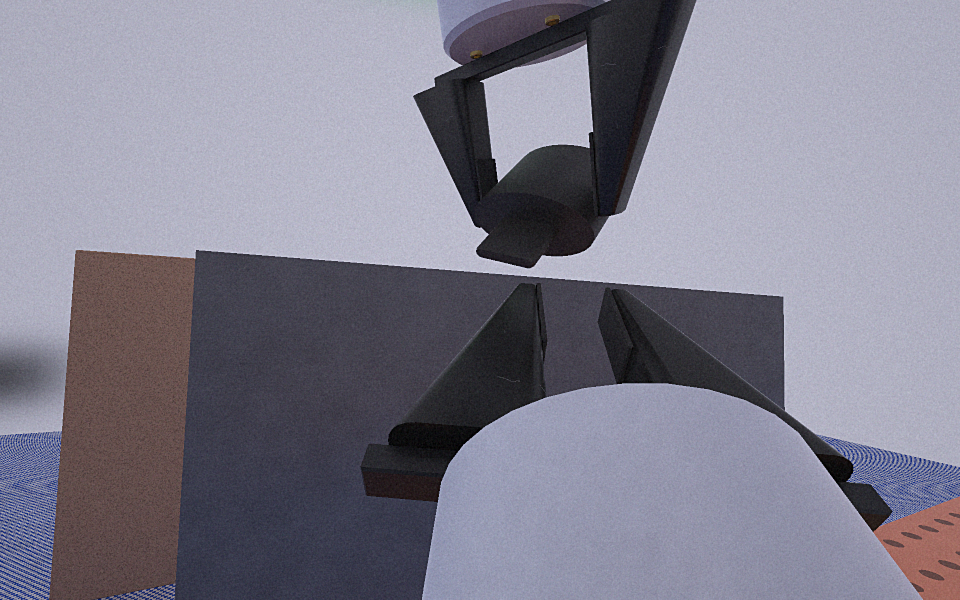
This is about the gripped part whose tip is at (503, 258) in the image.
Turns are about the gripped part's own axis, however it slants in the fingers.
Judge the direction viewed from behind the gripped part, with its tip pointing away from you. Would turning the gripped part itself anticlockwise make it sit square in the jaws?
No
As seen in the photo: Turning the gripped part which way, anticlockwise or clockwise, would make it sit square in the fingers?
Anticlockwise
